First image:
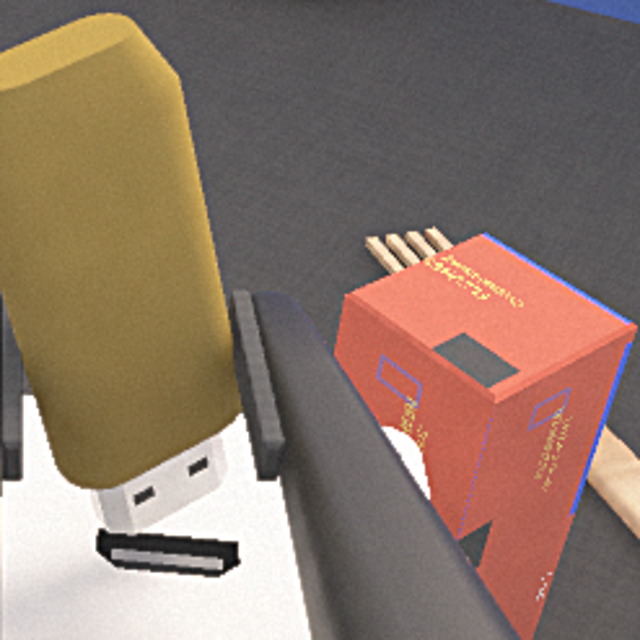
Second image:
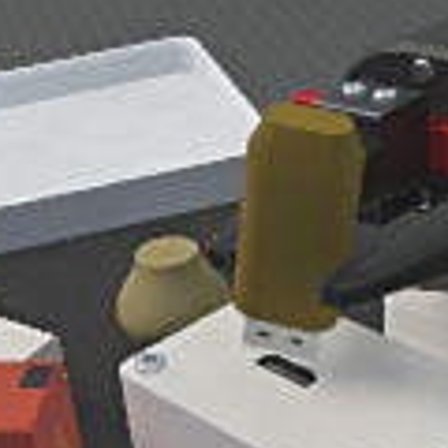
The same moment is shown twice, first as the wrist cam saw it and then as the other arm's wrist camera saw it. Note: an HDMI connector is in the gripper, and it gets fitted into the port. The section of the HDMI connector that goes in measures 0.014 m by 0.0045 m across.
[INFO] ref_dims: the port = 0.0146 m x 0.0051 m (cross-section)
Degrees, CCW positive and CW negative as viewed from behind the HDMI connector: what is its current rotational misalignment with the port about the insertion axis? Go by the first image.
31°
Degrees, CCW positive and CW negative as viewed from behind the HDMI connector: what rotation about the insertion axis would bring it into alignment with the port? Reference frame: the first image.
-31°
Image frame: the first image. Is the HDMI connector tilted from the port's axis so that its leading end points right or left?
Right
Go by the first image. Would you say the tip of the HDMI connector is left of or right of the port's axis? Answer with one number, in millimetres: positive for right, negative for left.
-0.6
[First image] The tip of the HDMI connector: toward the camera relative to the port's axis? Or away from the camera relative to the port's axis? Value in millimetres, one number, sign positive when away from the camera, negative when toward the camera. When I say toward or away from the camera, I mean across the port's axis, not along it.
+1.5
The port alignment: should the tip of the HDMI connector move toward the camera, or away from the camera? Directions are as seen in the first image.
Toward
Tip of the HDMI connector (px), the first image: (167, 499)
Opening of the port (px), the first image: (167, 553)
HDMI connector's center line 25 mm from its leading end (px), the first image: (116, 300)
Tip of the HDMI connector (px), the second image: (281, 346)
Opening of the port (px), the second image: (287, 369)
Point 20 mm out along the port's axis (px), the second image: (278, 278)
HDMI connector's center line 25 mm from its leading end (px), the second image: (294, 242)
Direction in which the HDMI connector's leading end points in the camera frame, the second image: [-0.04, 0.72, 0.69]
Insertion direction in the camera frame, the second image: [0.12, 0.84, 0.54]
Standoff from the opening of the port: 6.0 mm
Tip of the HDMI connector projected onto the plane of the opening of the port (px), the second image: (283, 373)
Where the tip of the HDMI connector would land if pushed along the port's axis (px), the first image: (163, 541)
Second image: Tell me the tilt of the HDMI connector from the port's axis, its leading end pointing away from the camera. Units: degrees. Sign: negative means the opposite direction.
+11
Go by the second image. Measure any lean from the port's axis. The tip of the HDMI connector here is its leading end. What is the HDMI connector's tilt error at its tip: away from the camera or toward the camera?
The tip is off by 11° away from the camera.
